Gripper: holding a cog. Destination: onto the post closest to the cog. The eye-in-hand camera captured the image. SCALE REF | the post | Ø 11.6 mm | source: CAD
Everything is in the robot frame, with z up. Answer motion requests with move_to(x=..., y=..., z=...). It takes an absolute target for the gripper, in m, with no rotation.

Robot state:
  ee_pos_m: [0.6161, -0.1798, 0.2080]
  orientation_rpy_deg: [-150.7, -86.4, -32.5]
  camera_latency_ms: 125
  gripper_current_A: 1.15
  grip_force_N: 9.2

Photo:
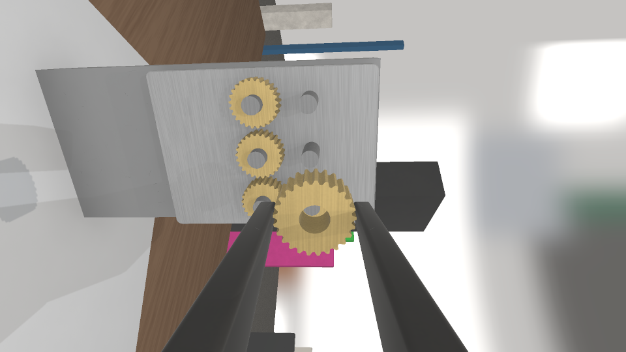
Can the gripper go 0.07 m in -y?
move_to(x=0.6161, y=-0.2498, z=0.2080)
